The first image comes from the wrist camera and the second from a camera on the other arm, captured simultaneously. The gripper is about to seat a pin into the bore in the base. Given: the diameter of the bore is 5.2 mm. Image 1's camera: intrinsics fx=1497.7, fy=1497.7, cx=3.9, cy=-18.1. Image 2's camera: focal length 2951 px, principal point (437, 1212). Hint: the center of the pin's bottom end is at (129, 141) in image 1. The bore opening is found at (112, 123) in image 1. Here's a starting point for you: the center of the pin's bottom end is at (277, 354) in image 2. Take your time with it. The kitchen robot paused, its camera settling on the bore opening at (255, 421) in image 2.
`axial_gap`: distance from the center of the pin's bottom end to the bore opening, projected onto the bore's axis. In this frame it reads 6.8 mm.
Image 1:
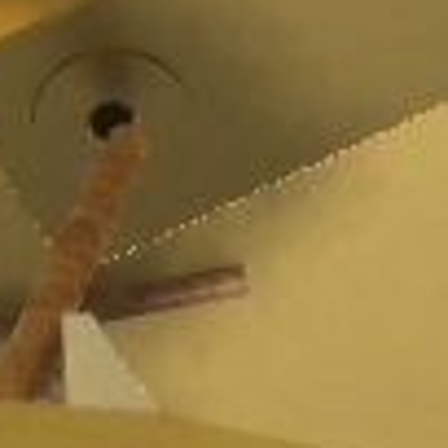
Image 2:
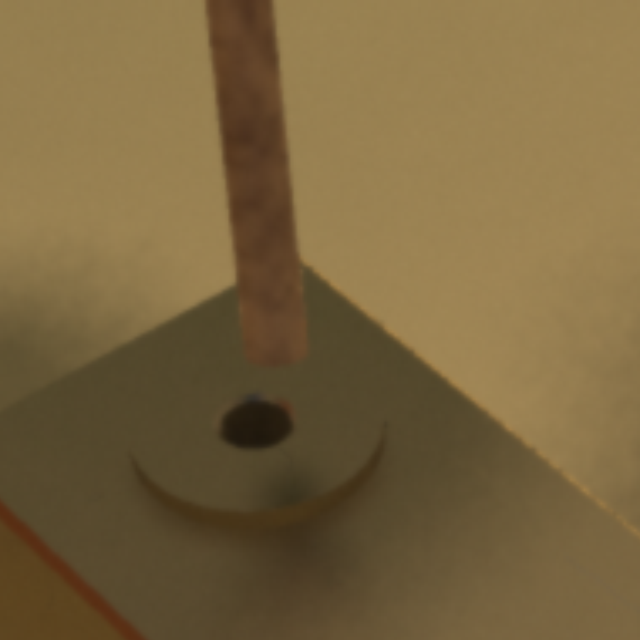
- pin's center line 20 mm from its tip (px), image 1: (80, 245)
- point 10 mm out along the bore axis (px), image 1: (118, 172)
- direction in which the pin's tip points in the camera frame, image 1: [0.31, -0.41, 0.86]
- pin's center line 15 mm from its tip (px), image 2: (253, 133)
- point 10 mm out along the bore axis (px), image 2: (242, 306)
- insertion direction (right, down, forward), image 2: [0.03, 0.55, 0.83]
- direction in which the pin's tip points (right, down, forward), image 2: [0.07, 0.78, 0.62]
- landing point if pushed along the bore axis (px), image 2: (284, 430)
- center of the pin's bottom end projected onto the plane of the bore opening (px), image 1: (124, 109)

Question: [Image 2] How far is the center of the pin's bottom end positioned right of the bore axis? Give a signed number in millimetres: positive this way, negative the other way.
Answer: 2.0

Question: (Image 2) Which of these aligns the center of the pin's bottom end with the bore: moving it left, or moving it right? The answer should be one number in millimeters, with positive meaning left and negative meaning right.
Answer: 2.0

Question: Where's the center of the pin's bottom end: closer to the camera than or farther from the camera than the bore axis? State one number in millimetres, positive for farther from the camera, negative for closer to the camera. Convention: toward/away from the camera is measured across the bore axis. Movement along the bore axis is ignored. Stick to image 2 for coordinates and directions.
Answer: -1.3

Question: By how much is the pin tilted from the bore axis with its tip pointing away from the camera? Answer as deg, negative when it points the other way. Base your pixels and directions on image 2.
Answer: -18

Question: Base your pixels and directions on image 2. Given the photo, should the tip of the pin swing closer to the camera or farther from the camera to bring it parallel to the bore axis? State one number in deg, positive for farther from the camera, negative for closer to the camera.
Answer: 18
